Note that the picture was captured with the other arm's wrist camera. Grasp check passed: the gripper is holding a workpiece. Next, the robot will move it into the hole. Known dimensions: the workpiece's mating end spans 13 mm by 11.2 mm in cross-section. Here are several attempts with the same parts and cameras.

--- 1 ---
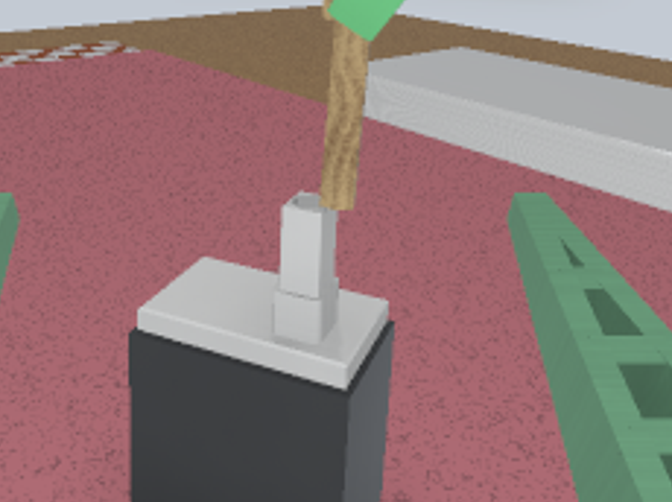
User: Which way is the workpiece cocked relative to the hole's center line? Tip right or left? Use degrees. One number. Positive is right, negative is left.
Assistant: -2
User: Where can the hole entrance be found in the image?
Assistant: (310, 202)
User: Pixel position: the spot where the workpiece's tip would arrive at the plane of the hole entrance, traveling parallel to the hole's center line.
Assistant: (336, 206)
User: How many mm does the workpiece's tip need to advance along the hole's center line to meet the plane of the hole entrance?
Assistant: 0.7 mm

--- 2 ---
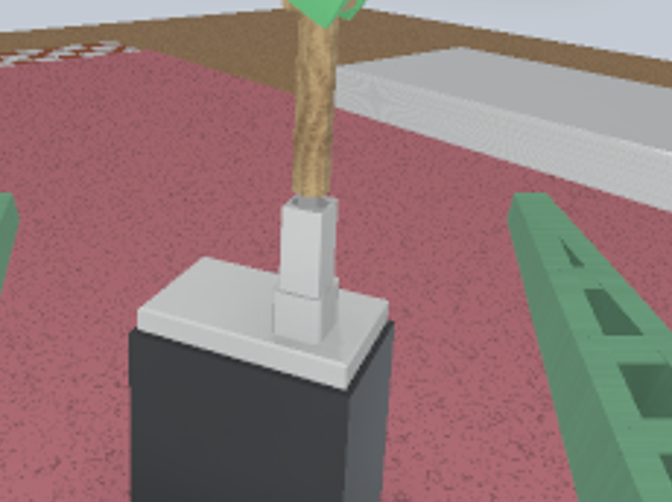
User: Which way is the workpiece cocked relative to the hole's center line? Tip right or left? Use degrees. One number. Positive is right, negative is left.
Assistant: 0
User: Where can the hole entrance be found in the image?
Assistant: (310, 202)
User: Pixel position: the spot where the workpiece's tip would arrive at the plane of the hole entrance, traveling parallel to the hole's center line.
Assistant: (310, 202)
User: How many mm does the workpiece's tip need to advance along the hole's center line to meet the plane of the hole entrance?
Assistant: 4.0 mm

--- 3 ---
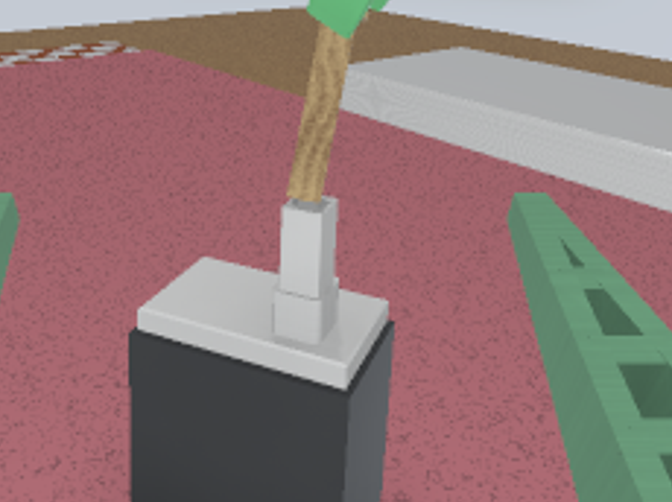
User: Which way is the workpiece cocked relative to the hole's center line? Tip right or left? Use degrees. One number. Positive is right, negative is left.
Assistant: -9
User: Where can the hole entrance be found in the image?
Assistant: (310, 202)
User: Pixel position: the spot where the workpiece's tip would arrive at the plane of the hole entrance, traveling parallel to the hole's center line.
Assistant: (303, 206)
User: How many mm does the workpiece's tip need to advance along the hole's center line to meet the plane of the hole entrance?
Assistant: 3.2 mm

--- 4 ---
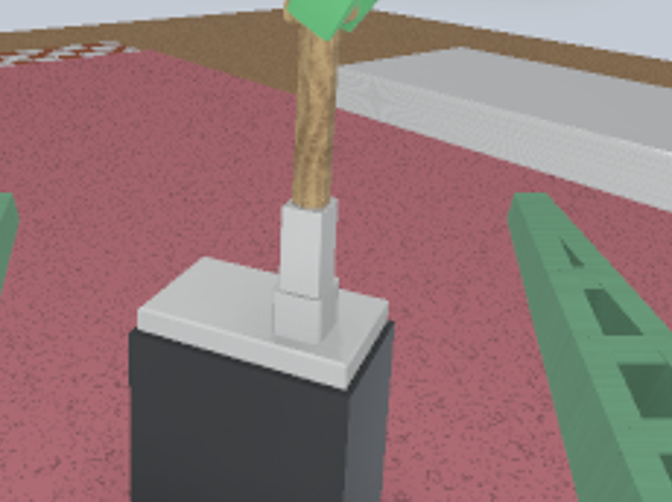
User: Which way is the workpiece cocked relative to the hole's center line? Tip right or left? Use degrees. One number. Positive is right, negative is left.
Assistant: 0
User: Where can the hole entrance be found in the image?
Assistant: (310, 202)
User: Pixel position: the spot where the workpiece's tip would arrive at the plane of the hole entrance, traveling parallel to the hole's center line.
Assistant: (310, 202)
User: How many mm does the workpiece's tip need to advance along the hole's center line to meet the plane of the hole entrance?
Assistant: 0.2 mm

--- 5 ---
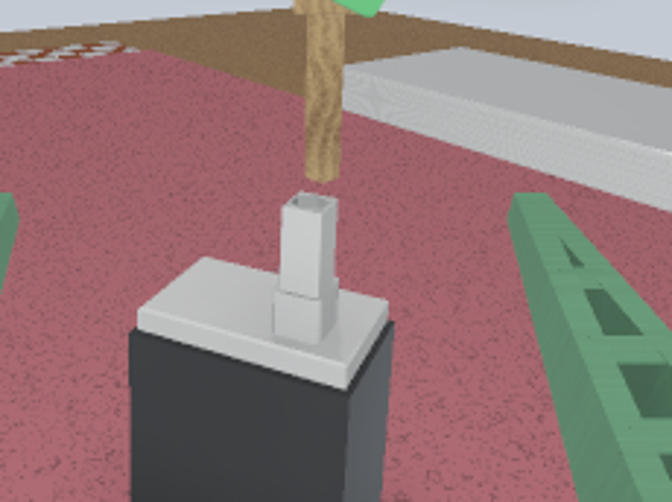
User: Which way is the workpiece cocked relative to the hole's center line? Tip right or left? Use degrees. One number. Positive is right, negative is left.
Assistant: 1
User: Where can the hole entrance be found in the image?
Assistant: (310, 202)
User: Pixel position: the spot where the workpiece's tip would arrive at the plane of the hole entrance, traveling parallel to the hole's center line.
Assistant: (320, 203)
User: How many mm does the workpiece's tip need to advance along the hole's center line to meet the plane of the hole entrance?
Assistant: 11.6 mm

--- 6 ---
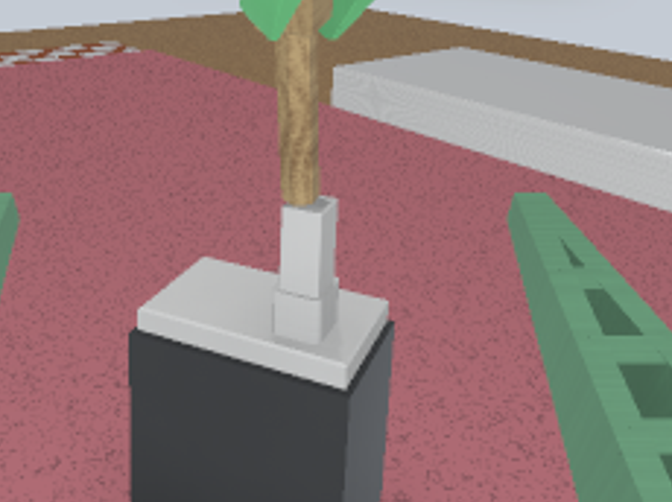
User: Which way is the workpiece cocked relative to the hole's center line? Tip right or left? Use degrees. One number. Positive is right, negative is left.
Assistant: 3
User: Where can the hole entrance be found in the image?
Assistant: (310, 202)
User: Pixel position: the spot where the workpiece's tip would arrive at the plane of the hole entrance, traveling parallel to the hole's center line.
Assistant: (300, 202)
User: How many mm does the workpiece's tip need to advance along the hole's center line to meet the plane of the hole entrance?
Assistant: 2.2 mm

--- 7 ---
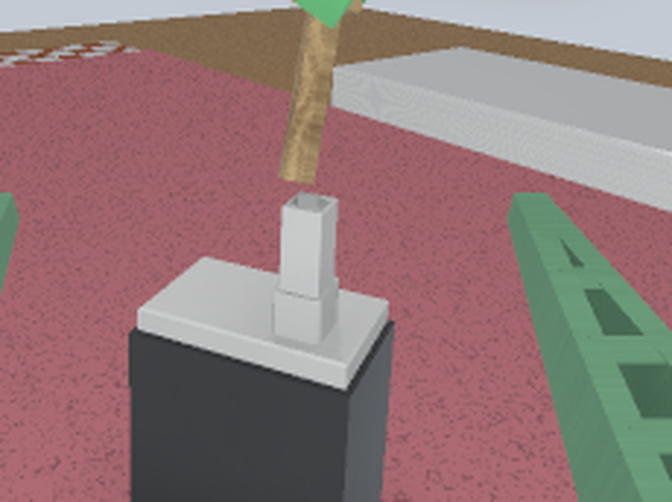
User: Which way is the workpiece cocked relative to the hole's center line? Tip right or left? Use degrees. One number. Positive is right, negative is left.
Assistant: -7
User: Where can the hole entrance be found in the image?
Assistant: (310, 202)
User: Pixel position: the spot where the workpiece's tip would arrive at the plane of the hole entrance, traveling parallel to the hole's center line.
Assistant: (295, 191)
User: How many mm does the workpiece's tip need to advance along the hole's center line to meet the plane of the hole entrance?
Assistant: 4.1 mm

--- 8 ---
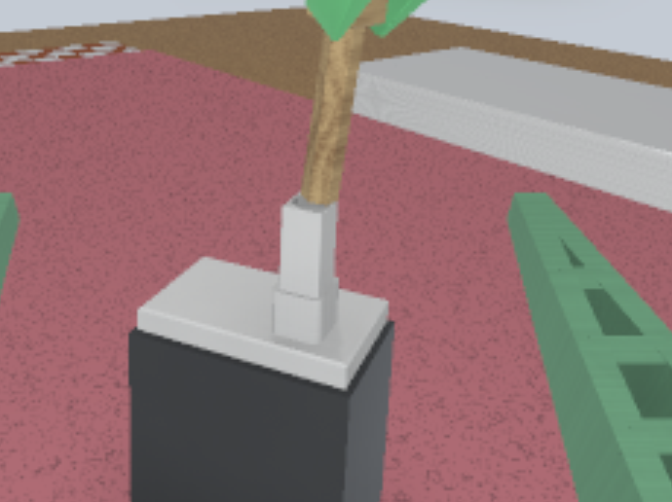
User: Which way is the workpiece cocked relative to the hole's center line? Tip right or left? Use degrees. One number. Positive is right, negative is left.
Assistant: -5
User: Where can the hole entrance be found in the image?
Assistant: (310, 202)
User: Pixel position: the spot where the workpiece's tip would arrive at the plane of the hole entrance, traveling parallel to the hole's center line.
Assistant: (319, 199)
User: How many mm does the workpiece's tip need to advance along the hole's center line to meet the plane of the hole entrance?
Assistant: 0.8 mm
